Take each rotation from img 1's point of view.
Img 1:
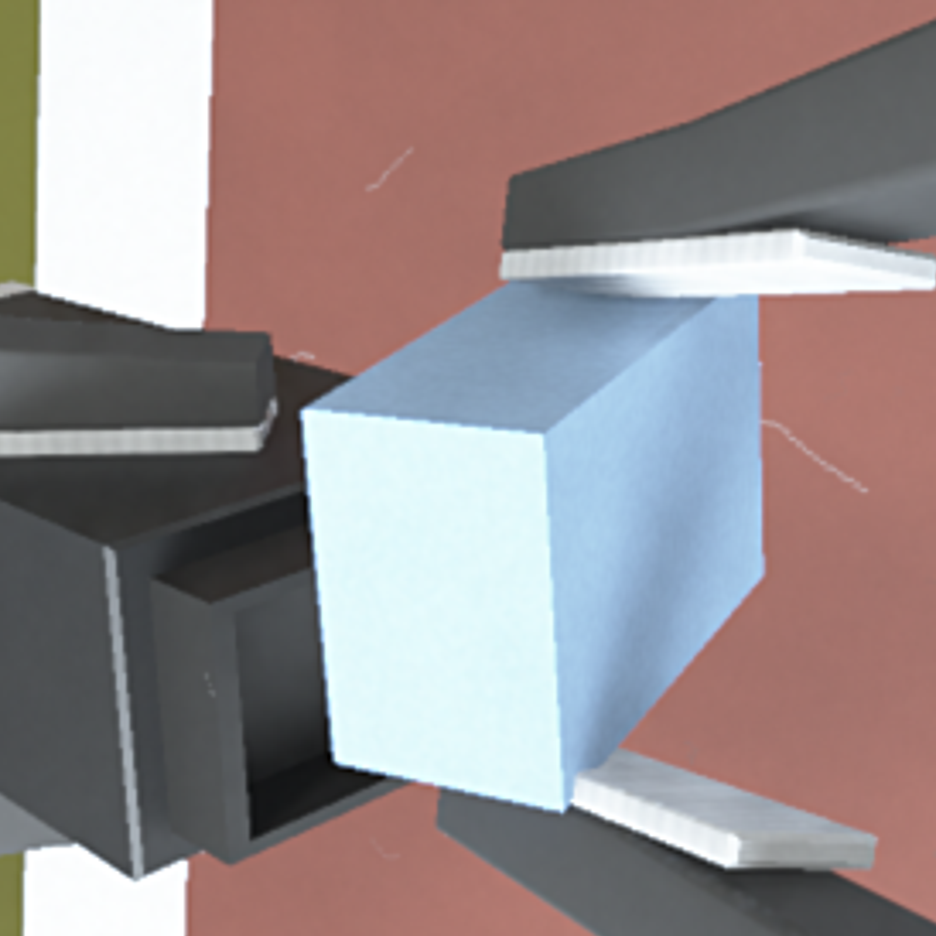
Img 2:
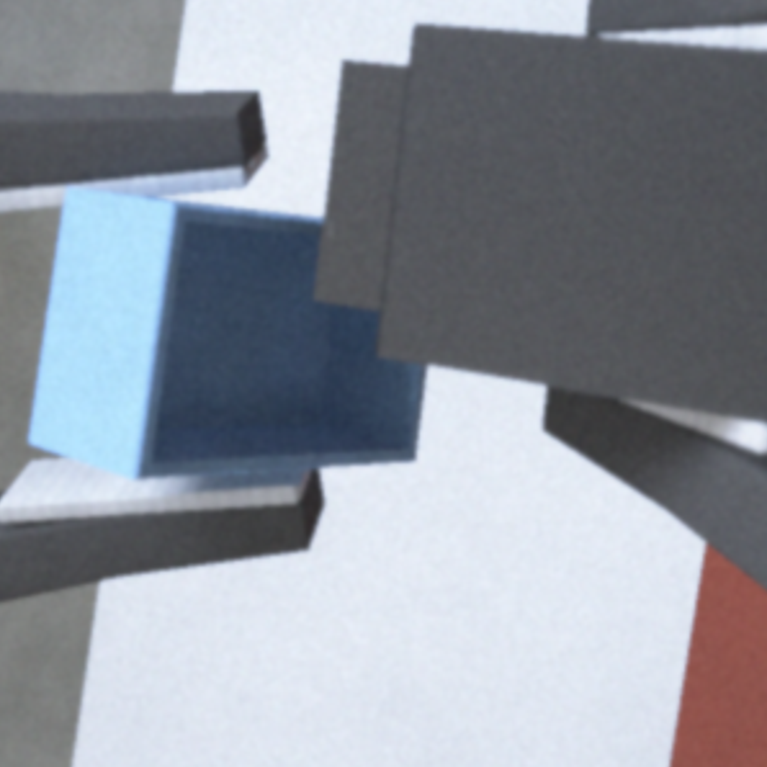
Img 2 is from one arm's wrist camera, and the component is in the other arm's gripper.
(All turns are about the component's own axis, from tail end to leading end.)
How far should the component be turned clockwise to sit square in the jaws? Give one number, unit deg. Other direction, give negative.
22
